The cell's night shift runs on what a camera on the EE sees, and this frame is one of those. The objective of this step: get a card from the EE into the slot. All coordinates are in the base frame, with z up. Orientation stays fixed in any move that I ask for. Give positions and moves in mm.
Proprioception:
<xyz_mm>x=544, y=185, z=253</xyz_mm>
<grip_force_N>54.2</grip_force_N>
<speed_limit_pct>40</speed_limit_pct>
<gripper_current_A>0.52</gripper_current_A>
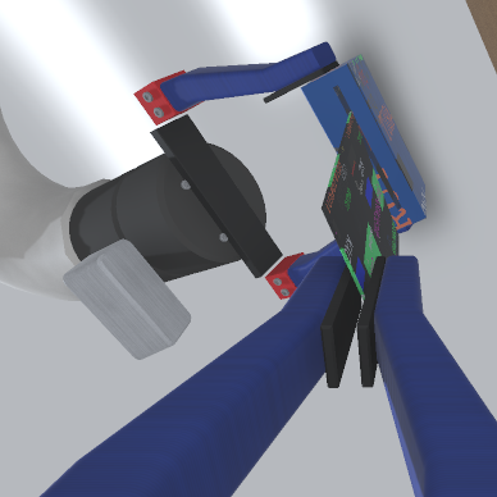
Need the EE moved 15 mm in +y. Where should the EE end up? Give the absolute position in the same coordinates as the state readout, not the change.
x=544, y=200, z=253

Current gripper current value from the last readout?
0.52 A
